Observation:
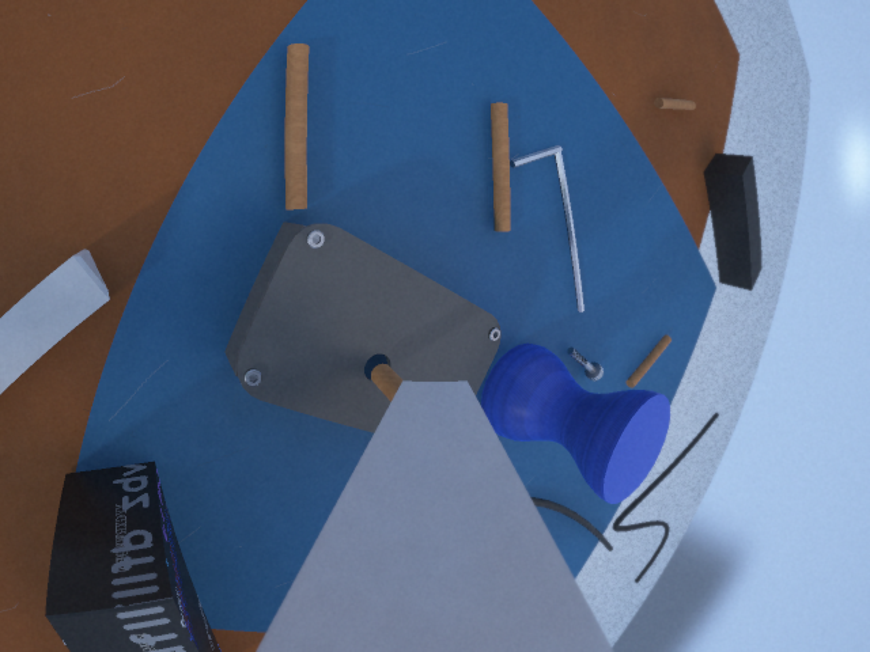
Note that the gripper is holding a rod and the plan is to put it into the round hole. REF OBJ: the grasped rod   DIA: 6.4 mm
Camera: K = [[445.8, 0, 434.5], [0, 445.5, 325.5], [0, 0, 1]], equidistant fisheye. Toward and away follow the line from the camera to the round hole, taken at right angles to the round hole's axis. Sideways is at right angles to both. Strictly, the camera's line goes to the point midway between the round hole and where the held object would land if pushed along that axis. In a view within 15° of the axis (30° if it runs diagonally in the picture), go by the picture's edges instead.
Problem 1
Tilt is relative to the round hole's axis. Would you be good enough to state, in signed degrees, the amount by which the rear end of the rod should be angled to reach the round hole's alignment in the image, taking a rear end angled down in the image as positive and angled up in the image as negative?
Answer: -6°
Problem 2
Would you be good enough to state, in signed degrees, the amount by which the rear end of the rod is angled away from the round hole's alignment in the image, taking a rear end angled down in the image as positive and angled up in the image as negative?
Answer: +6°
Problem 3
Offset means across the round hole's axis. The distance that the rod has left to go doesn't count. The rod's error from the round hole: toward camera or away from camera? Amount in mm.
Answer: Toward camera, 1 mm.
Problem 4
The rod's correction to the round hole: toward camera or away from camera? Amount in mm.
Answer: Away from camera, 1 mm.
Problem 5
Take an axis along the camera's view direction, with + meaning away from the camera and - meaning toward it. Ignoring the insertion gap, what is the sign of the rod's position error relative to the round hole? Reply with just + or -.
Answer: -
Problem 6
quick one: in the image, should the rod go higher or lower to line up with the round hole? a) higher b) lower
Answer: a
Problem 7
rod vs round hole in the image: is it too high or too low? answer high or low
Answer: low
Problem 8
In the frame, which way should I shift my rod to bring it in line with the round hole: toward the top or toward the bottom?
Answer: top
